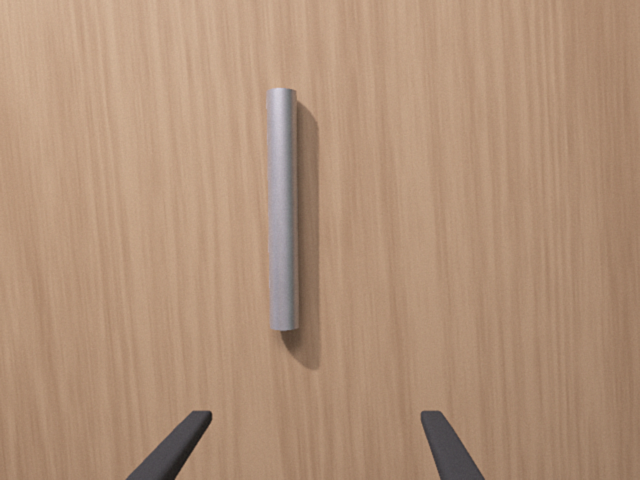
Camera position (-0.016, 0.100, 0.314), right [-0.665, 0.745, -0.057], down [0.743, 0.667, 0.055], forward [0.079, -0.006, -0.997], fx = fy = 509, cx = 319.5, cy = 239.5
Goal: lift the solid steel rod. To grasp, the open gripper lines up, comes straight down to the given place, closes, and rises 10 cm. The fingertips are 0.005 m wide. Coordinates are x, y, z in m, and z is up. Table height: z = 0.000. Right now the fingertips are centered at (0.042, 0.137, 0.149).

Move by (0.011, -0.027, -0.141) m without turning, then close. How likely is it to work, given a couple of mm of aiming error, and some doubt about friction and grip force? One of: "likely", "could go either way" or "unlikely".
could go either way

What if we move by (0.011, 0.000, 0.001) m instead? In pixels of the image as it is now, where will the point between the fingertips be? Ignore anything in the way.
(293, 441)

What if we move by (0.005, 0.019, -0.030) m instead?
(348, 427)

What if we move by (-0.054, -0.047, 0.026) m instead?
(311, 199)

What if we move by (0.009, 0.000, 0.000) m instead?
(297, 435)

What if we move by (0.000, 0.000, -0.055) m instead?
(323, 366)

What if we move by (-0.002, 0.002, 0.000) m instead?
(323, 418)

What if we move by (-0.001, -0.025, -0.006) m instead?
(263, 358)

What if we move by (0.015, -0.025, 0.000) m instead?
(227, 398)
